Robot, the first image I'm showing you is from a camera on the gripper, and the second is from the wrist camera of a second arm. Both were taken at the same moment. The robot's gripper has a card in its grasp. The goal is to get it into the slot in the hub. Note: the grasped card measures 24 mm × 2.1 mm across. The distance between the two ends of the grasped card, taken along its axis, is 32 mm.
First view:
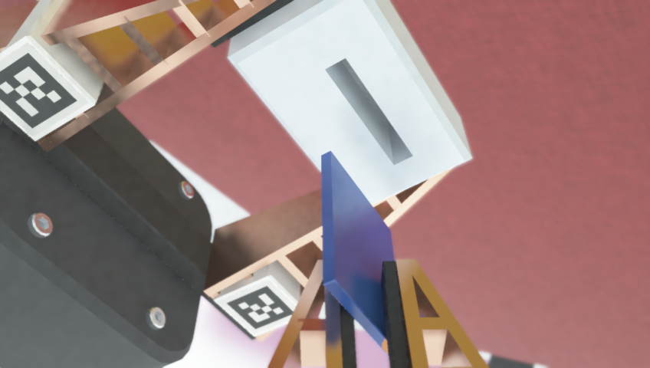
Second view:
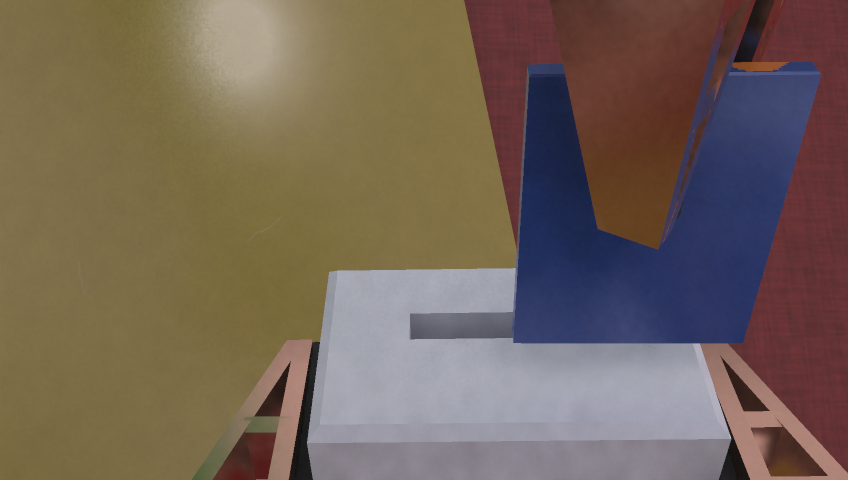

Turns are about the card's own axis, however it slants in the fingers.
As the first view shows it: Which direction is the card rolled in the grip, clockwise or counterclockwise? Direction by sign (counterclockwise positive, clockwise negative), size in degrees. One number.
31
